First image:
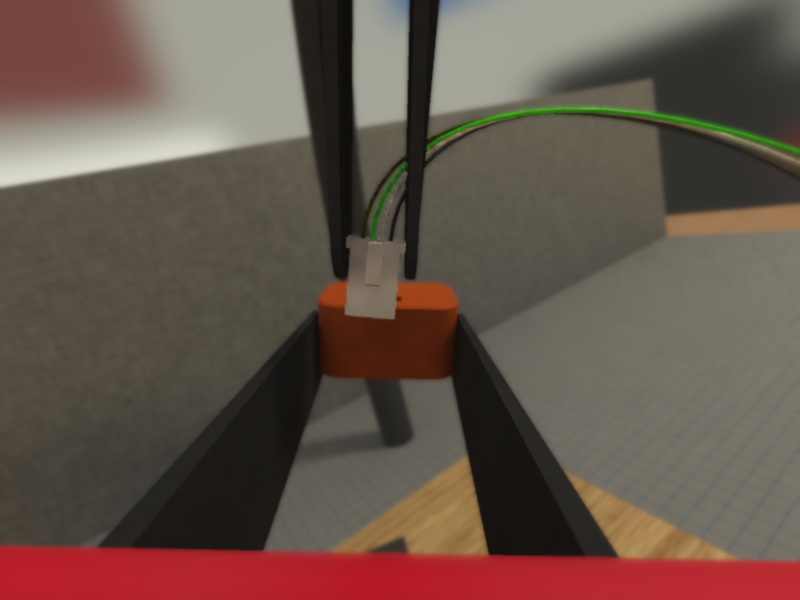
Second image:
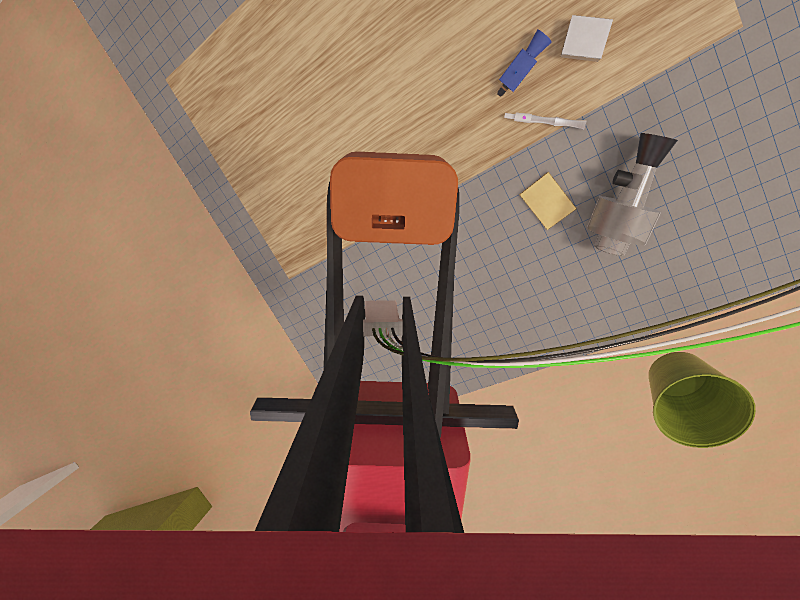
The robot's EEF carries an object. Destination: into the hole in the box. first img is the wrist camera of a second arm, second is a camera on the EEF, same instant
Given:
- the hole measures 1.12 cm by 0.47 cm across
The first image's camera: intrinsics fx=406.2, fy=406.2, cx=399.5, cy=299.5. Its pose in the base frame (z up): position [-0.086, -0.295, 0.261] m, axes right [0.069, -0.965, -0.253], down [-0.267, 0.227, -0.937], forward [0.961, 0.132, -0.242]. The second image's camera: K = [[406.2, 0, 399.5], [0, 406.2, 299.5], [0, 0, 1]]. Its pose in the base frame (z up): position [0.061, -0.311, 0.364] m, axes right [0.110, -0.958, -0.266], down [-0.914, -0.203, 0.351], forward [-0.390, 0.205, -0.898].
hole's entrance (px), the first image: (383, 298)
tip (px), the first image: (370, 314)
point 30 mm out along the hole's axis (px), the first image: (384, 195)
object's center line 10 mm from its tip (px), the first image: (373, 272)
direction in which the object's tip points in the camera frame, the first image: [-0.10, 0.95, 0.29]
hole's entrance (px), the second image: (388, 222)
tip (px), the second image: (380, 305)
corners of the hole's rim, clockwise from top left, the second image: (371, 214), (405, 215), (404, 229), (371, 228)
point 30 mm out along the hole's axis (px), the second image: (386, 248)
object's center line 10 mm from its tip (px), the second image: (381, 318)
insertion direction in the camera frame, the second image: [-0.01, -0.41, 0.91]
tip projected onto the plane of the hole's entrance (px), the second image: (381, 300)
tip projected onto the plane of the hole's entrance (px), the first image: (370, 334)
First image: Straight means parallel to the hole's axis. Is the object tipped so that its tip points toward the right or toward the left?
Its tip points toward the left.
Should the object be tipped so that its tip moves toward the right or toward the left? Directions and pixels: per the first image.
Its tip should move toward the right.
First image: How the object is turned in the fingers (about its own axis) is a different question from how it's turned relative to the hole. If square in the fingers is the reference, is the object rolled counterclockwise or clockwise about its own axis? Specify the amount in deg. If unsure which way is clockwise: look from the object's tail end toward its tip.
0°
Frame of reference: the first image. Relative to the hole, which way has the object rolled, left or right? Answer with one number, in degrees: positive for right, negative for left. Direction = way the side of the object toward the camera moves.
1
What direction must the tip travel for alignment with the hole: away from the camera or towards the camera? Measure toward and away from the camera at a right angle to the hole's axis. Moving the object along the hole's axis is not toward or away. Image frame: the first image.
away
